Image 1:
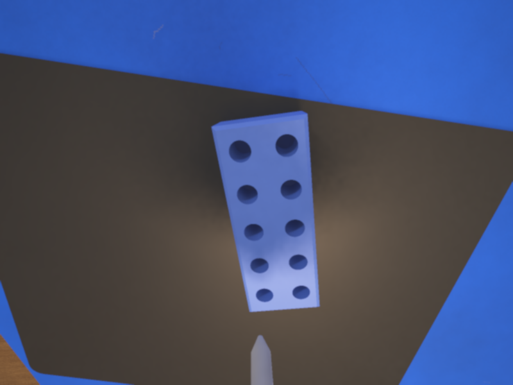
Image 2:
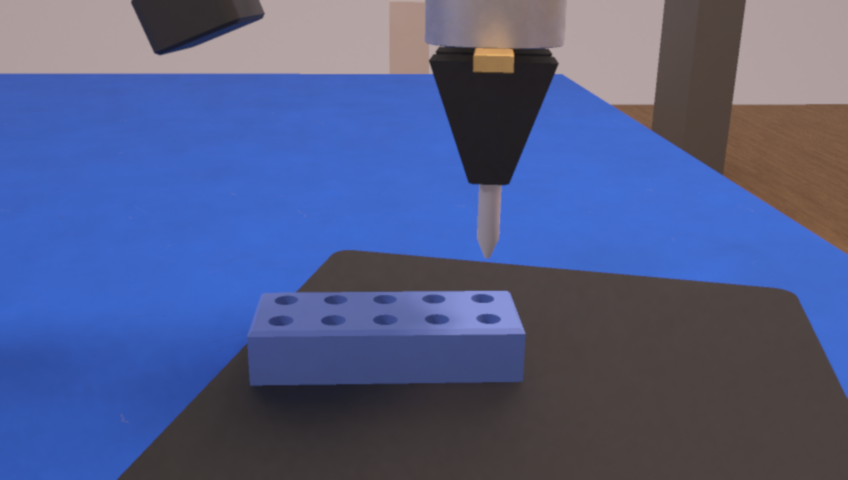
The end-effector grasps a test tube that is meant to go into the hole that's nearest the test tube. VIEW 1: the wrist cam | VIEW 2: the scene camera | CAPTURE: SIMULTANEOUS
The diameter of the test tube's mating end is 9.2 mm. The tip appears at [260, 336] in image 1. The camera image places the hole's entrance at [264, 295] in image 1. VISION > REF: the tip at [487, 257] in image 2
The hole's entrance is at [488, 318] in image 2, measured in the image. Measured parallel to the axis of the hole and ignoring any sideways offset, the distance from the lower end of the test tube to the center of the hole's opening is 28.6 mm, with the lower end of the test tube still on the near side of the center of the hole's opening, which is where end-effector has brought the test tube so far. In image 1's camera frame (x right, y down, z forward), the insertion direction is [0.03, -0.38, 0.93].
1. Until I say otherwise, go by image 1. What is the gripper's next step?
Tilt the test tube's back end 4.7° left, pivoting on its tip. Move the test tube 1 mm right and 2 mm away from the camera. Then slide it straight in.
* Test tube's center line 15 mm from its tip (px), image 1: [261, 368]
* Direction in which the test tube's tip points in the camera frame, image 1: [-0.05, -0.38, 0.92]
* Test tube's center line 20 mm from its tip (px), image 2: [489, 210]
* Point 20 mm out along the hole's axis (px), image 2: [490, 275]
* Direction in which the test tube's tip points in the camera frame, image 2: [-0.02, 0.97, 0.25]
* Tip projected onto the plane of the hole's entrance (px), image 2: [484, 319]
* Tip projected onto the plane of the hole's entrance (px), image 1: [262, 293]
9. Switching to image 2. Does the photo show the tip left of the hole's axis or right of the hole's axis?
Left
